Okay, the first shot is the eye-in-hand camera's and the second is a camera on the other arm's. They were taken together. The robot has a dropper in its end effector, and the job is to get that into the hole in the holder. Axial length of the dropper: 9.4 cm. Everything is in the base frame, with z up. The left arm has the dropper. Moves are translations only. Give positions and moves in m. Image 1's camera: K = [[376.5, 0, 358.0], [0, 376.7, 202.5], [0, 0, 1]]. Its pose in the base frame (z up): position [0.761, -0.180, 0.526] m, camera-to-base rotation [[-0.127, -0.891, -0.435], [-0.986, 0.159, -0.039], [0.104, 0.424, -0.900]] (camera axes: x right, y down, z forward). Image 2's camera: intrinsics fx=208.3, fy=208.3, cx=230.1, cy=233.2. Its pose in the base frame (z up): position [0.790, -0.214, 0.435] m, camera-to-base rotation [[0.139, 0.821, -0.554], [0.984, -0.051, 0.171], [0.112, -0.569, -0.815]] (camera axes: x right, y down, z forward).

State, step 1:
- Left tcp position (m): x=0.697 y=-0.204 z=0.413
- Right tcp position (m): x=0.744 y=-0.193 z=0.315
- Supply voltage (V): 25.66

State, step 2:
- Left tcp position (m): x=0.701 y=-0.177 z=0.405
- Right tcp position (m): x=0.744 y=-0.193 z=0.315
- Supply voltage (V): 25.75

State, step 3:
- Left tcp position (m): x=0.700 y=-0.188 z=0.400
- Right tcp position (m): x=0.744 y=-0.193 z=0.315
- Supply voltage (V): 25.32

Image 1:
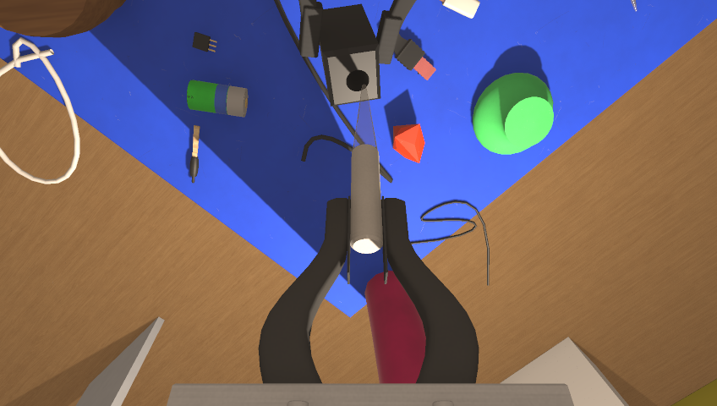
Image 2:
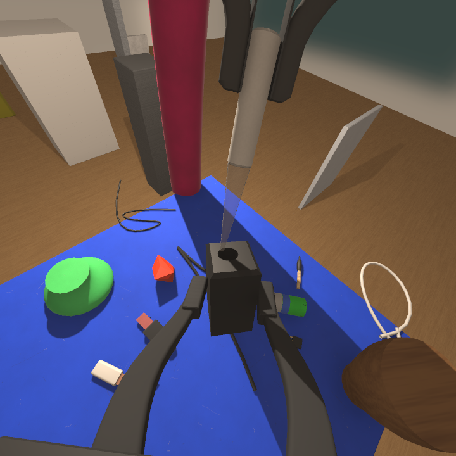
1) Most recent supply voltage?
25.32 V
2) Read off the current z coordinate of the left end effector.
0.400
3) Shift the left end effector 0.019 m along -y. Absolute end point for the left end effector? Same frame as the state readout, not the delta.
x=0.700 y=-0.207 z=0.400
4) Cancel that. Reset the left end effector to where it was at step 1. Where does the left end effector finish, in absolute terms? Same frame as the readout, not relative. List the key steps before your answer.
Now at x=0.700 y=-0.188 z=0.400
Move by x=-0.003 y=-0.016 z=0.013
x: 0.700 - 0.003 = 0.697
y: -0.188 - 0.016 = -0.204
z: 0.400 + 0.013 = 0.413
Answer: x=0.697 y=-0.204 z=0.413
